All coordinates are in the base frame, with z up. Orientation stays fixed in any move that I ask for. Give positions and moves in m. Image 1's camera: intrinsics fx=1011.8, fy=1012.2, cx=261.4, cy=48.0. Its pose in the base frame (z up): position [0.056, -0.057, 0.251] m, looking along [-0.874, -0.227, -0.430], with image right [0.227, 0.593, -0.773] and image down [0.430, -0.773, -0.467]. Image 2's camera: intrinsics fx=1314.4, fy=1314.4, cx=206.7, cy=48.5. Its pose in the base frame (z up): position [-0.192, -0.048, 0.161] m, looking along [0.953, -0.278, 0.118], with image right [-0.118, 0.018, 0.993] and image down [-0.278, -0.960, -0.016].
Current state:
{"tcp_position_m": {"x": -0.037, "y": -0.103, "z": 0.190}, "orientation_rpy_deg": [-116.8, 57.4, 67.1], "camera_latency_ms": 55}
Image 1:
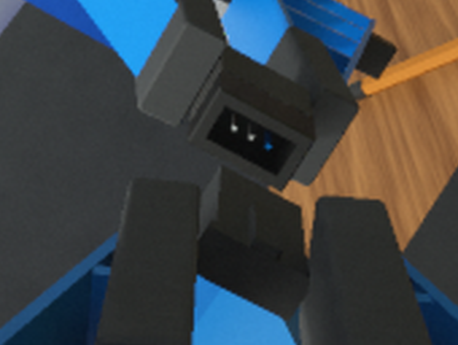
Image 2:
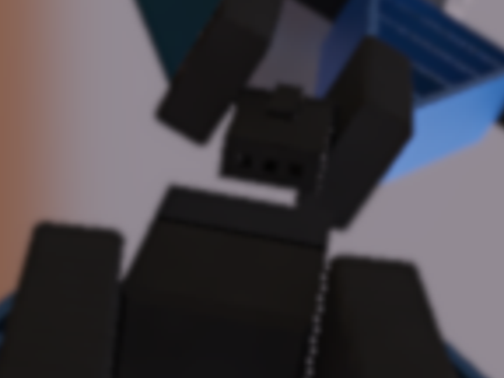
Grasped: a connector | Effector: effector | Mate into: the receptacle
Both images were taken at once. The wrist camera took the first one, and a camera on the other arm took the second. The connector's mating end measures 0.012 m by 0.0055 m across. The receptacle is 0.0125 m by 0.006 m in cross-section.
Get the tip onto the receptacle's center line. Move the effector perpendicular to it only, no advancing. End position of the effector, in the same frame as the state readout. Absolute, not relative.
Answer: {"x": -0.037, "y": -0.103, "z": 0.190}
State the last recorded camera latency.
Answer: 55 ms
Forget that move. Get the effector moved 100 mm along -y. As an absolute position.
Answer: {"x": -0.037, "y": -0.203, "z": 0.190}
